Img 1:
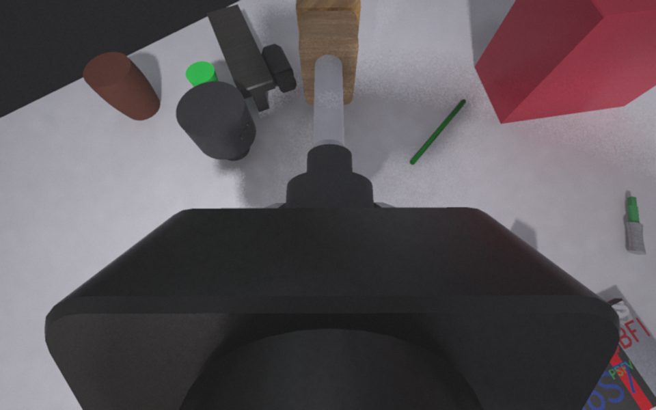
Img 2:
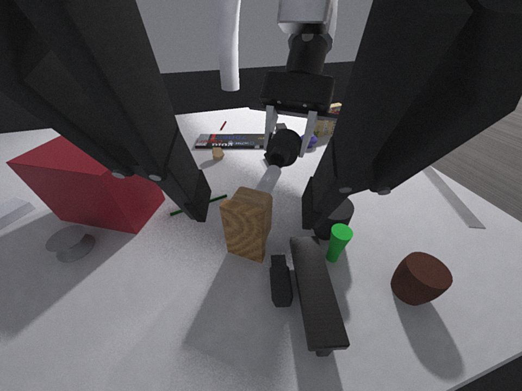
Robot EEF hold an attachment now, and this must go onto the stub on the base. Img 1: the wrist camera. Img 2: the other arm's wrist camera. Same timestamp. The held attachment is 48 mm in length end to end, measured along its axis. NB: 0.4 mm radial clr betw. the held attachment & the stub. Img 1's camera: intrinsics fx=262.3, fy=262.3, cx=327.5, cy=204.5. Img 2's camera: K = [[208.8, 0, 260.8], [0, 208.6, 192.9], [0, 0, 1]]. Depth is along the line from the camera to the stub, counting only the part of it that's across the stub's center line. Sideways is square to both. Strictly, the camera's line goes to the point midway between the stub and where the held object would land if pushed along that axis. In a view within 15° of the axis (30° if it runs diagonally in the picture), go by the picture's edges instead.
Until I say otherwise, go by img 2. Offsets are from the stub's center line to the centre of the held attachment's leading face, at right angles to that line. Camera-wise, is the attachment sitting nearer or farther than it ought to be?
nearer
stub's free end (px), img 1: (328, 148)
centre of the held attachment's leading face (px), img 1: (329, 156)
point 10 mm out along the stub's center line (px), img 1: (328, 163)
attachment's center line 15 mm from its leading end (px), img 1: (329, 181)
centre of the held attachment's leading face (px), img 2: (277, 160)
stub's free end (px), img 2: (274, 171)
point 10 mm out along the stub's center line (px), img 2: (276, 167)
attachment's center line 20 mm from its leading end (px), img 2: (281, 152)
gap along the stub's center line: 11.0 mm
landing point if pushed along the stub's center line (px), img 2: (274, 164)
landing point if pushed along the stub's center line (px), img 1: (329, 138)
